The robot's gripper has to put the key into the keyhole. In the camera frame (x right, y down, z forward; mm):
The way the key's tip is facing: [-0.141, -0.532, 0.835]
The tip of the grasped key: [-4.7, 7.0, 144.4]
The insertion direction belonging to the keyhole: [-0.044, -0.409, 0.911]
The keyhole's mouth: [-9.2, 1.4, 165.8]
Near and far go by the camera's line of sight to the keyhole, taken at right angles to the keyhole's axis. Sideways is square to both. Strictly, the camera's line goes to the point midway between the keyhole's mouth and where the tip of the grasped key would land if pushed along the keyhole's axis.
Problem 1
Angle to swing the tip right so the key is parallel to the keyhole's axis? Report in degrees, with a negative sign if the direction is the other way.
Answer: +5.7
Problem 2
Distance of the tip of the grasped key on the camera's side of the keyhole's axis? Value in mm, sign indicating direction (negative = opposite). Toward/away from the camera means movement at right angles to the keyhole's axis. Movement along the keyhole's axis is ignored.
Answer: +3.6
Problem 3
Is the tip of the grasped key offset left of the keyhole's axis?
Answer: no
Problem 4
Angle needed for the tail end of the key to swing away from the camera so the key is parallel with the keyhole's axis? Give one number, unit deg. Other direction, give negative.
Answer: -8.2
